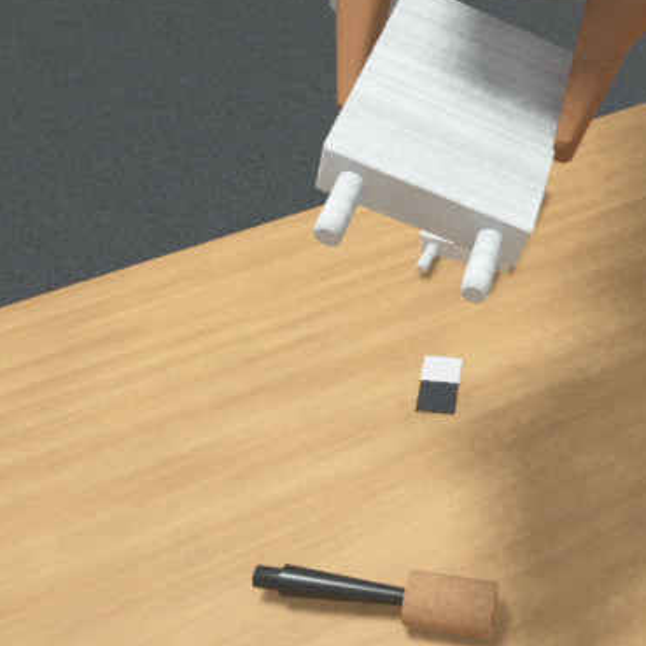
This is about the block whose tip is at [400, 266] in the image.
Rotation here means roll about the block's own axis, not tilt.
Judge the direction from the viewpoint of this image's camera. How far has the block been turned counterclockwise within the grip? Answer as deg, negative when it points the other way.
-16.6

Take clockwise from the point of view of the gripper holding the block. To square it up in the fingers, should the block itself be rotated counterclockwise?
No

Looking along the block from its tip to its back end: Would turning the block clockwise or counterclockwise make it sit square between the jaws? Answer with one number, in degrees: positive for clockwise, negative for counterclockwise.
-16.6
